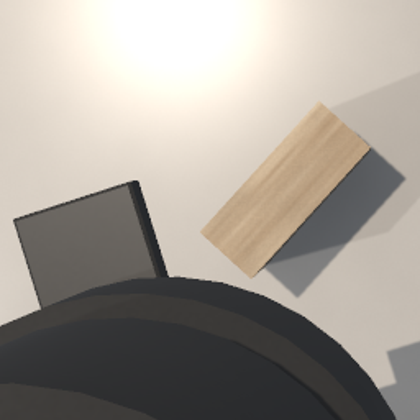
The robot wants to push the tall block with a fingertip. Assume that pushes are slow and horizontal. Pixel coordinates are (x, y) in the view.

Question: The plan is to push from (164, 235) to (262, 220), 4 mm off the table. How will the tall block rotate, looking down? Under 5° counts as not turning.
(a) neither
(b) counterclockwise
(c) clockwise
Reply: b
